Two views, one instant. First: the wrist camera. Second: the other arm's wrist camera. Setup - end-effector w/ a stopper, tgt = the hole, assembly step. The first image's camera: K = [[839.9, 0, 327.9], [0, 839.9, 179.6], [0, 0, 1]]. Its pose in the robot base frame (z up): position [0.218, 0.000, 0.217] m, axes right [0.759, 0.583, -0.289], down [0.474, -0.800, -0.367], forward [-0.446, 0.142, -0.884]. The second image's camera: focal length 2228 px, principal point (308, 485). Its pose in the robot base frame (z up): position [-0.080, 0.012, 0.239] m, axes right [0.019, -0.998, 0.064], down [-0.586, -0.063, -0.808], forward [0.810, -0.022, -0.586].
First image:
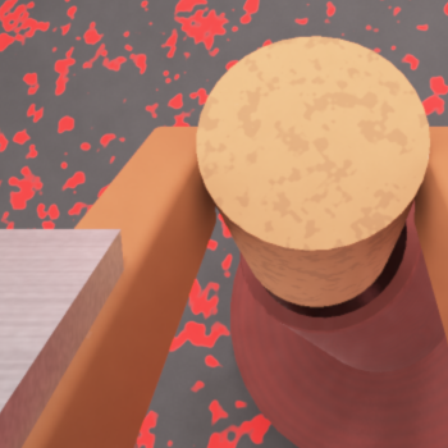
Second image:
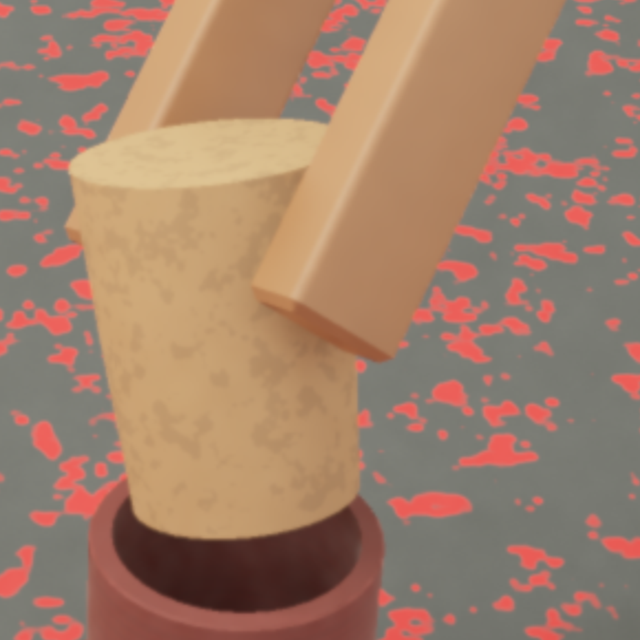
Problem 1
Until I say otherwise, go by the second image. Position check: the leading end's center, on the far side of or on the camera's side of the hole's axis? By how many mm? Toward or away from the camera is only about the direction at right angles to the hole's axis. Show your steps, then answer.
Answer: The second image: leading end at (246, 492), hole at (237, 533)
The first image: leading end at (317, 232), hole at (327, 237)
Let g be the gap along the axis, d the offset away from the second image's camera, and s the offset to the right in the second image
s ≈ 0.9 mm
In the second image it looks 5.3 mm out along the axis: 0.8 g + 0.6 d = 5.3
In the first image it looks 2.2 mm out along the axis: 0.42 g - 0.89 d - 0.19 s = 2.2
Solving: g = 6.4 mm, d = 0.3 mm
=> 0.3 mm to the far side
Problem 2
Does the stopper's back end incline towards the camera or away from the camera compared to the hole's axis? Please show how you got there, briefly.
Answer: If it were straight, the stopper would be seen about 54° from end-on
It's seen about 68° from end-on
Its back end leans 68 - 54 = 14° away from the camera, so its leading end points towards the camera
=> Away
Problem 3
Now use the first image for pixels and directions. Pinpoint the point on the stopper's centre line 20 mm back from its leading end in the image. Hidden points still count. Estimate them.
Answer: (315, 196)
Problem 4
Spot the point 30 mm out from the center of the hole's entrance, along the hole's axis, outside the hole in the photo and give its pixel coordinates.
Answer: (276, 183)
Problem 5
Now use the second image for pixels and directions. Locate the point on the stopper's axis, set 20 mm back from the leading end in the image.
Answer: (229, 344)
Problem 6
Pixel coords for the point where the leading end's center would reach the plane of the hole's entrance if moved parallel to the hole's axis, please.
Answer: (244, 532)
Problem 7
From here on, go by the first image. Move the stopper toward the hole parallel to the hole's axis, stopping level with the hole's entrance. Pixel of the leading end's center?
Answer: (326, 242)
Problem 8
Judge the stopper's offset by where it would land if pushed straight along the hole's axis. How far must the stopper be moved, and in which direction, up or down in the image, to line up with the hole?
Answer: 0.9 mm up
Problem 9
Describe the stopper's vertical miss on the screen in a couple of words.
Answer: Too far down
